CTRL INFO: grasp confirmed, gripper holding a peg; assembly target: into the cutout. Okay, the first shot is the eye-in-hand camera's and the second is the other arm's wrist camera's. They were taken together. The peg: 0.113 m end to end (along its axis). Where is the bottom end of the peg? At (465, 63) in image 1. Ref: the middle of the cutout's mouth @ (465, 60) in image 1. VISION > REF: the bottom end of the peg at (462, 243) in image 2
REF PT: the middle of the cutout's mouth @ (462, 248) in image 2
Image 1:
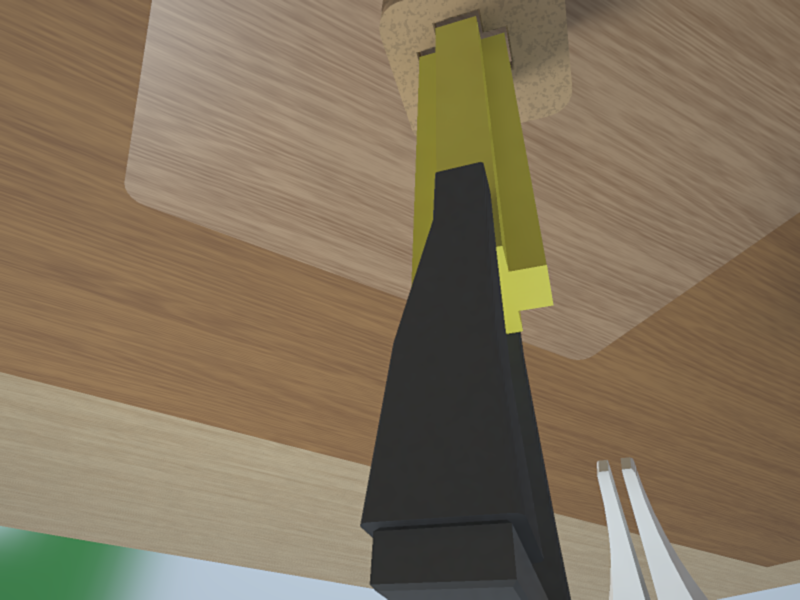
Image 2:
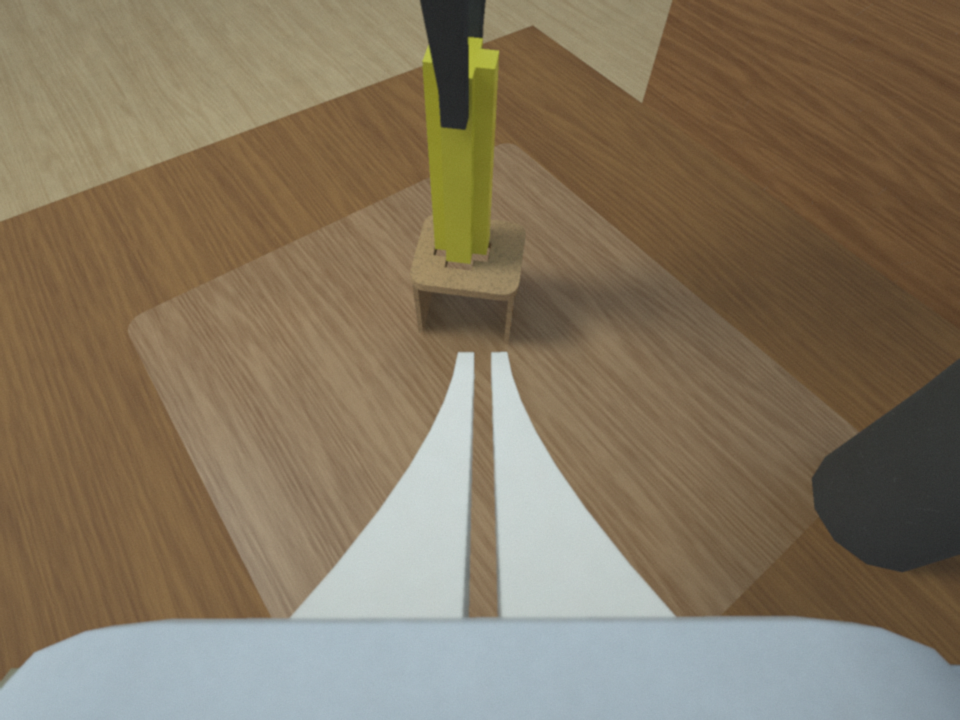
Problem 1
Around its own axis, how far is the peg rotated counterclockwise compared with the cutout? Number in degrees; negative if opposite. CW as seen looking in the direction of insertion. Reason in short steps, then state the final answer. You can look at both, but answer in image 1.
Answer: Across its tip, its midline runs from (424, 75) to (507, 51)
Matched to the cutout, that would run from (424, 75) to (507, 51)
So it's rolled about 0°
Answer: 0
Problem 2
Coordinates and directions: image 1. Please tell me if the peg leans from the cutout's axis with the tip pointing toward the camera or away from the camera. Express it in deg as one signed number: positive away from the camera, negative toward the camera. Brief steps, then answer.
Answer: If it were straight, the peg would be seen about 27° from end-on
It's seen about 27° from end-on
Its tail end leans 27 - 27 = 0°
Answer: 0
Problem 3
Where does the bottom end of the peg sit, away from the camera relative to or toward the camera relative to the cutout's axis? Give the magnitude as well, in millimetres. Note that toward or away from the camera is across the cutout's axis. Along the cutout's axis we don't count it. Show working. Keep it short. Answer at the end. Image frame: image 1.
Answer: Image 1: tip at (465, 63), cutout at (465, 60)
Image 2: tip at (462, 243), cutout at (462, 248)
Let g be the gap along the axis, d the offset away from image 1's camera, and s the offset to the right in image 1
s ≈ -0.3 mm
In image 1 it looks 1.0 mm out along the axis: 0.45 g + 0.89 d = 1.0
In image 2 it looks 2.8 mm out along the axis: 0.69 g - 0.69 d - 0.22 s = 2.8
Solving: g = 3.4 mm, d = -0.6 mm
Answer: Toward, 0.6 mm
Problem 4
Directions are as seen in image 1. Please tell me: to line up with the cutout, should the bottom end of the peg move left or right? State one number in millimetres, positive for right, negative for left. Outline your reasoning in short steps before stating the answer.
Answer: Tip at (465, 63), cutout at (465, 60)
Gap along the axis ≈ 3.4 mm
Pushed straight in, it lands at (464, 59)
Its miss has a component of 0.8 px left
Scale that way ≈ 2.72 px/mm
Offset = 0.8 / 2.72 = 0.3 mm
Answer: 0.3
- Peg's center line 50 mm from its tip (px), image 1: (471, 142)
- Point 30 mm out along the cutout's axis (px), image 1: (469, 103)
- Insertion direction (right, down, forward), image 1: [0.04, -0.77, 0.64]
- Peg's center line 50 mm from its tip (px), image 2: (462, 175)
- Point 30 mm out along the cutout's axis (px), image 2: (462, 210)
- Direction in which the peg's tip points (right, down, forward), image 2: [-0.02, 0.53, 0.85]
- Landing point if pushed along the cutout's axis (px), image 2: (462, 247)
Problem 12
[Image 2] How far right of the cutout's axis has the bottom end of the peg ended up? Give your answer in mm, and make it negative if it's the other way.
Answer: -0.1
